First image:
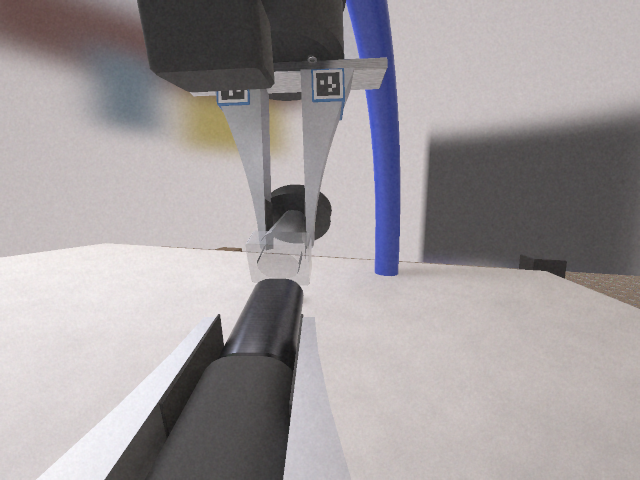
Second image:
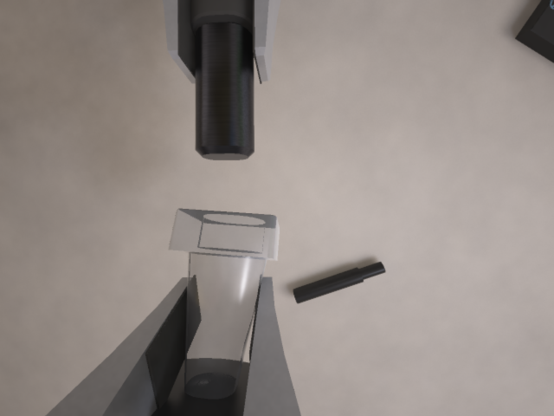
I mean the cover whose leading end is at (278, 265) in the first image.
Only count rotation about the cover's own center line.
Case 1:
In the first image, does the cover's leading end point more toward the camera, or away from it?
toward
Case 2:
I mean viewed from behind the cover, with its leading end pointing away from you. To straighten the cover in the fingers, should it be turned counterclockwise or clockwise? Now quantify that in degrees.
2 degrees clockwise
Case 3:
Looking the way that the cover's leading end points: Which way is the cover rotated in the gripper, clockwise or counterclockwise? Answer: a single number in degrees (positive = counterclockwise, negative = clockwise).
2
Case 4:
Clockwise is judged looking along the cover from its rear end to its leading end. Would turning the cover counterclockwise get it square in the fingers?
no
